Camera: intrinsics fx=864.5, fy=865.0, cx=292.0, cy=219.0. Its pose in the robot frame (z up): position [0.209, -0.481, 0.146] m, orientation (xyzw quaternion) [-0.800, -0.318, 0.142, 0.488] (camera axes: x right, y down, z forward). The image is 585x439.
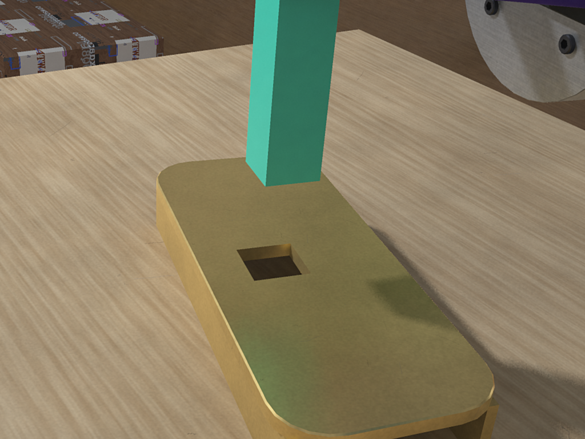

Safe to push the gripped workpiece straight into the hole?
Yes. It's lined up and straight, so push it straight in.

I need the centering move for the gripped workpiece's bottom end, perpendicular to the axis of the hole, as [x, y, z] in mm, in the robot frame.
[-0.2, -0.4, 0.0]

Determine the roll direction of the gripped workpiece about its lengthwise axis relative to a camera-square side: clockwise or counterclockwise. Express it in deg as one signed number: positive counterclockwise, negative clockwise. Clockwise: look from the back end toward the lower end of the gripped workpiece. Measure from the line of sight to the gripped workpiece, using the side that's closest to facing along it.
24

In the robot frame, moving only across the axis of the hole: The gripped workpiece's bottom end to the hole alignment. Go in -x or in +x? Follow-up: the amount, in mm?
0.2 mm -x

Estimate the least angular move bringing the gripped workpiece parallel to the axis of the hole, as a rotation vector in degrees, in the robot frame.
[0, 0, 0]

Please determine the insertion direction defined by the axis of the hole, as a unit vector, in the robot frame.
[0.00, 0.00, -1.00]
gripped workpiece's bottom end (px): (282, 171)
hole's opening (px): (273, 261)
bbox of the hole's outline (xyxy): [236, 243, 311, 280]
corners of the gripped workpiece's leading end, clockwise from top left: (245, 161), (297, 156), (319, 180), (265, 186)
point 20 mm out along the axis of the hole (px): (278, 196)
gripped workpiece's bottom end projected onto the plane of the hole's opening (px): (274, 261)
